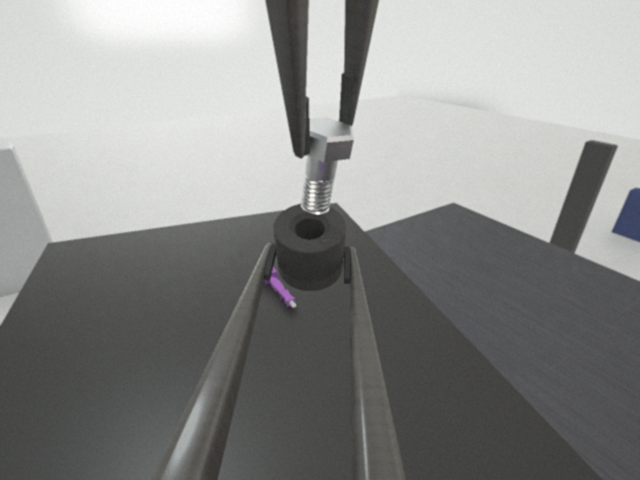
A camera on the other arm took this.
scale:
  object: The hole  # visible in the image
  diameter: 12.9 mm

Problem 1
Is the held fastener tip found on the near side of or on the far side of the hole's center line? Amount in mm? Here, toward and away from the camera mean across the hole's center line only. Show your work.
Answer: Leading end at (314, 207), hole at (309, 225)
Gap along the axis ≈ 7.9 mm
Pushed straight in, it lands at (315, 221)
Its miss has a component of 3.9 px to the far side
Scale that way ≈ 1.65 px/mm
Offset = 3.9 / 1.65 = 2.4 mm
Answer: Far side, 2.4 mm

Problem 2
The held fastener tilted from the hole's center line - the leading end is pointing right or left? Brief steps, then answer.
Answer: Leading end at (314, 207)
30 mm back along its center line: (326, 136)
If it were straight, that would be at (314, 141)
The difference has a component of 12.2 px right
At about 2.85 px/mm, that's 12.2 / 2.85 = 4.3 mm
Its tail end leans asin(4.3 / 30) = 8° that way, so its leading end points left
Answer: Left

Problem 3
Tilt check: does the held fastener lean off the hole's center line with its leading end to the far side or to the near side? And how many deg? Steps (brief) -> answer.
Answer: If it were straight, the held fastener would be seen about 49° from end-on
It's seen about 58° from end-on
Its tail end leans 58 - 49 = 9° to the far side, so its leading end points to the near side
Answer: Near side, 9 deg

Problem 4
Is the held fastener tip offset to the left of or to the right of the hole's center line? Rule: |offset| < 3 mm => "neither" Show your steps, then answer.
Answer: Leading end at (314, 207), hole at (309, 225)
Gap along the axis ≈ 7.9 mm
Pushed straight in, it lands at (315, 221)
Its miss has a component of 5.4 px right
Scale that way ≈ 2.39 px/mm
Offset = 5.4 / 2.39 = 2.3 mm
Answer: neither

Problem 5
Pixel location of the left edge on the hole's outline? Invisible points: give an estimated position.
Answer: (294, 225)

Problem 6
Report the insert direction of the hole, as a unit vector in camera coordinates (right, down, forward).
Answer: [0.00, 0.69, 0.72]

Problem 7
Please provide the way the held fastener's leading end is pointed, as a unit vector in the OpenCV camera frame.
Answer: [-0.14, 0.78, 0.60]

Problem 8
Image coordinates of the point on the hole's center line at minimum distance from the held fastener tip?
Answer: (309, 211)

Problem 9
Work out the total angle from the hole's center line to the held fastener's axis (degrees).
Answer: 12 deg
